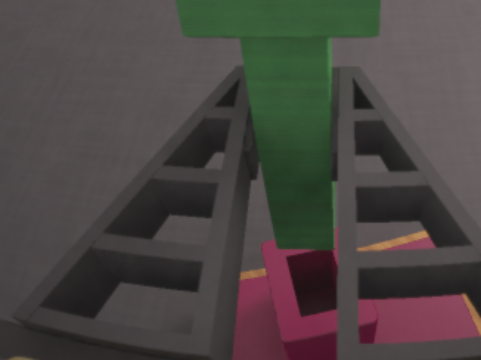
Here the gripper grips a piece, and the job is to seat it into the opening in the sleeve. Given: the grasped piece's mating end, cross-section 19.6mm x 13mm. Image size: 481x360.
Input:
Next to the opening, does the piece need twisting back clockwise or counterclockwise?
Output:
counterclockwise
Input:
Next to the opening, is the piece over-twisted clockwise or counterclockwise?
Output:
clockwise
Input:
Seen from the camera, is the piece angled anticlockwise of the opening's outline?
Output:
No
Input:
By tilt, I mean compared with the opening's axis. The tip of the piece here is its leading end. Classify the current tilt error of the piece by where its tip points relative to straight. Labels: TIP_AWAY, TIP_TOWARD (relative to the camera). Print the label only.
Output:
TIP_TOWARD
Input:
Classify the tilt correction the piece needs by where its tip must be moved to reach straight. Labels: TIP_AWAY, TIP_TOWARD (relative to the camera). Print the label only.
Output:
TIP_AWAY
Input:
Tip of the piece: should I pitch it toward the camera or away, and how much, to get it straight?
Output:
Away, 2.5°
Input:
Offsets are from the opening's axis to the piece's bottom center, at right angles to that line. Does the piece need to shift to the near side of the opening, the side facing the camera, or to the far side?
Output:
near
